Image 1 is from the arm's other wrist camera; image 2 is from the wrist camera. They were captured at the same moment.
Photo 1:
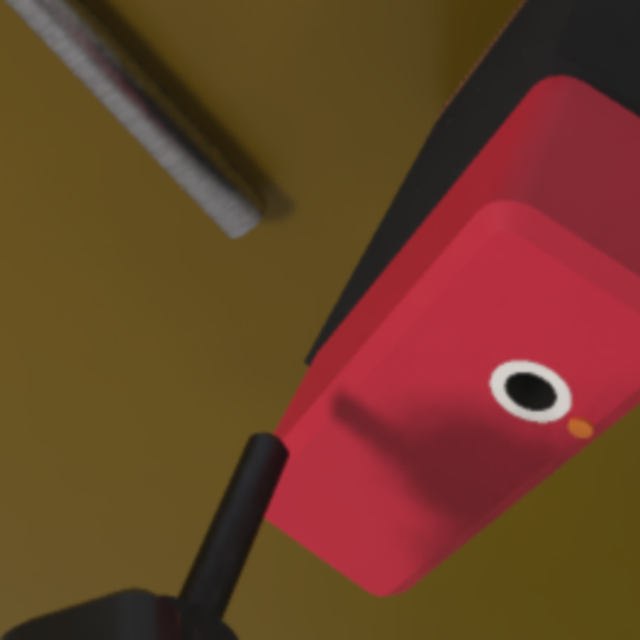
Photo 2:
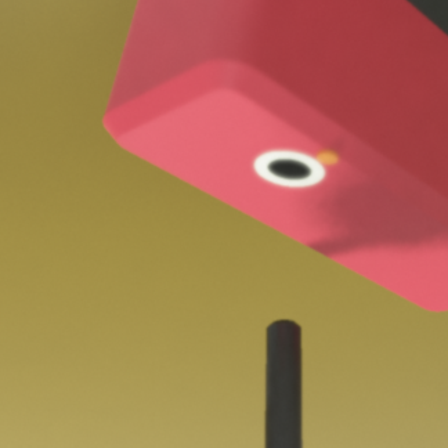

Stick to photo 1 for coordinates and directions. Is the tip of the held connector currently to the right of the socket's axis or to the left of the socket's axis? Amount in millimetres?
19 mm left

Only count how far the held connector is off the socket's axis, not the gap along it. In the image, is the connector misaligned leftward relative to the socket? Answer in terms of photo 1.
Yes

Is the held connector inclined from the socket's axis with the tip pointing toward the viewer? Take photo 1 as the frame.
yes

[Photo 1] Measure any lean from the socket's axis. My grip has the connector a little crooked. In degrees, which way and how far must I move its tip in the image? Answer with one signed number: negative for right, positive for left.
-4°

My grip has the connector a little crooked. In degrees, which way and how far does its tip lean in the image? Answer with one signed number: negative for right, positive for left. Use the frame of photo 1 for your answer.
4°

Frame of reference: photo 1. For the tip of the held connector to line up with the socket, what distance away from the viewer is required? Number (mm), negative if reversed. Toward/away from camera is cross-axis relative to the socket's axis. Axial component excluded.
-12

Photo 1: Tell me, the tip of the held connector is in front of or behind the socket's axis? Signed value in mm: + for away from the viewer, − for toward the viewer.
+12
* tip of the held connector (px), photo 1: (270, 442)
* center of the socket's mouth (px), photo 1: (530, 391)
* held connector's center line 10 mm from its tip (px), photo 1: (229, 538)
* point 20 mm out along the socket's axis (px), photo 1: (469, 583)
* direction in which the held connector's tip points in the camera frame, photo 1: [0.39, -0.61, 0.69]
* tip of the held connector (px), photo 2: (284, 323)
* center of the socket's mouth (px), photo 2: (289, 169)
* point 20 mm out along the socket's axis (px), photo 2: (259, 376)
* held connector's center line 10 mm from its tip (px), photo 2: (283, 414)
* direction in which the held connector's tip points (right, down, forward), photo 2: [-0.03, -0.85, 0.53]
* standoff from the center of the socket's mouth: 8 mm
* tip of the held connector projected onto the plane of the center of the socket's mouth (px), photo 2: (292, 258)
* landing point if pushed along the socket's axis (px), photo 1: (303, 382)
